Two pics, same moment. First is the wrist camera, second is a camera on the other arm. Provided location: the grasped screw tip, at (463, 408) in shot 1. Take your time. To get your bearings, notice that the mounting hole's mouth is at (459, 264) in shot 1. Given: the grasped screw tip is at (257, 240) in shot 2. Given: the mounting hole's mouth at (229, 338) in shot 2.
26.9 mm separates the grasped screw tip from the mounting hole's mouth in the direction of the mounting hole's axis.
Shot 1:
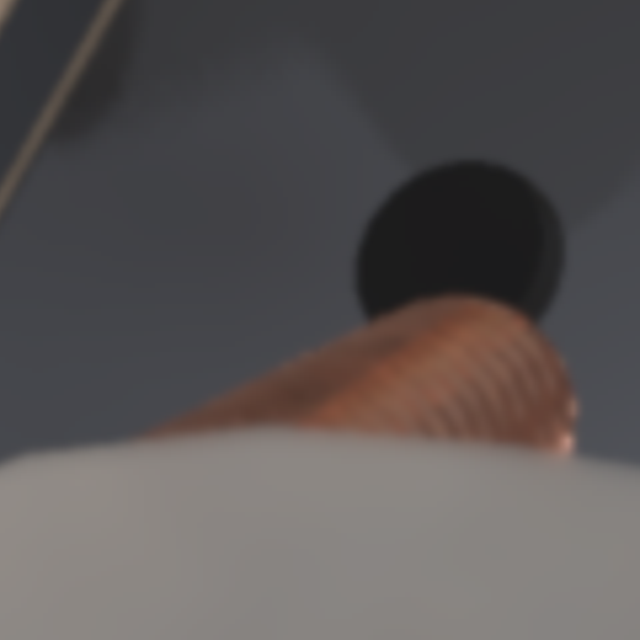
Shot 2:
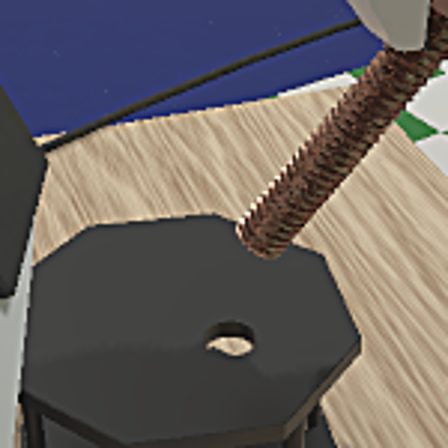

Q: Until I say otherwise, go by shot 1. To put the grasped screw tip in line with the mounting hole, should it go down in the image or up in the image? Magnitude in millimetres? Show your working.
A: Leading end at (463, 408), mounting hole at (459, 264)
Gap along the axis ≈ 26.9 mm
Pushed straight in, it lands at (358, 305)
Its miss has a component of 42.2 px down in the image
Scale that way ≈ 16.79 px/mm
Offset = 42.2 / 16.79 = 2.5 mm
=> Up, 2.5 mm

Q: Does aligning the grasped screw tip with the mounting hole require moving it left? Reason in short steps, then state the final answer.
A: Leading end at (463, 408), mounting hole at (459, 264)
Gap along the axis ≈ 26.9 mm
Pushed straight in, it lands at (358, 305)
Its miss has a component of 96.3 px left
Scale that way ≈ 17.01 px/mm
Offset = 96.3 / 17.01 = 5.7 mm
=> No

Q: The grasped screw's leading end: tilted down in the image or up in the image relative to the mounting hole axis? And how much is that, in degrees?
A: Up, 2°

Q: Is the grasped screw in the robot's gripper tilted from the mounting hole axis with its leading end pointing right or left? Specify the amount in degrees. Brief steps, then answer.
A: Leading end at (463, 408)
10 mm back along its center line: (386, 452)
If it were straight, that would be at (512, 457)
The difference has a component of 117.2 px left
At about 21.43 px/mm, that's 117.2 / 21.43 = 5.5 mm
Its back end leans asin(5.5 / 10) = 33° that way, so its leading end points right
=> Right, 33°
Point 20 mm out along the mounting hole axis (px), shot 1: (547, 333)
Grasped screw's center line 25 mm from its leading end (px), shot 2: (323, 162)
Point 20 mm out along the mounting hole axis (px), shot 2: (230, 270)
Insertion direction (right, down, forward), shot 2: [0.00, 0.91, 0.40]
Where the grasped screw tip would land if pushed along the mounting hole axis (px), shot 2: (255, 333)

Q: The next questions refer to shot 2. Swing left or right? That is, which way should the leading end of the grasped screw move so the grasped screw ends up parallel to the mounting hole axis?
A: Right

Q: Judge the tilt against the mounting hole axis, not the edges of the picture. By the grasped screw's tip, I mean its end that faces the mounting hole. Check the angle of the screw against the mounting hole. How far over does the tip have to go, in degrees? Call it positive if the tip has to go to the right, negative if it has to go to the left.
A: +33°

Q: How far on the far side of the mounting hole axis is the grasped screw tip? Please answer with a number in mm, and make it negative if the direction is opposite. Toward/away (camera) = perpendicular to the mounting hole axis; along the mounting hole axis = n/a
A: 1.9

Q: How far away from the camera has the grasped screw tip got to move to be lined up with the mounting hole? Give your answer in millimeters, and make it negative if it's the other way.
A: -1.9
